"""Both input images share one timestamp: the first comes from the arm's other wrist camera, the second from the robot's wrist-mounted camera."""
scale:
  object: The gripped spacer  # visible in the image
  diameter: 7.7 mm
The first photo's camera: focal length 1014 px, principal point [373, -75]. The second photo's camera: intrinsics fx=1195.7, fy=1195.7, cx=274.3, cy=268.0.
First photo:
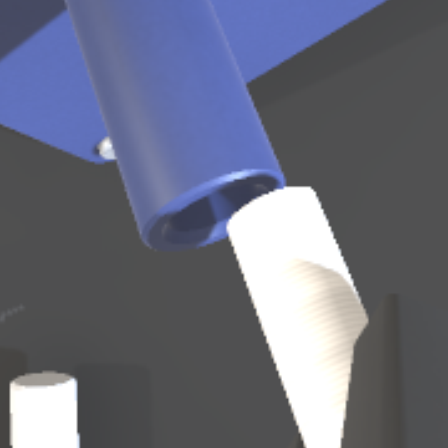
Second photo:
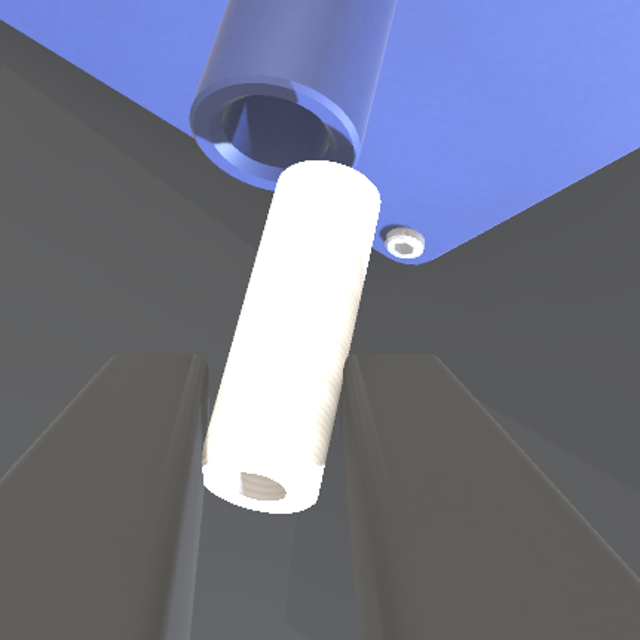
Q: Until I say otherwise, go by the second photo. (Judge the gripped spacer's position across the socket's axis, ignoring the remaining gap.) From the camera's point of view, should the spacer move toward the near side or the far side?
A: Toward the near side.
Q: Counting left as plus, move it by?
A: 5.0 mm
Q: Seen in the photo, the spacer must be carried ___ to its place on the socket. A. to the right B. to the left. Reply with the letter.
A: B
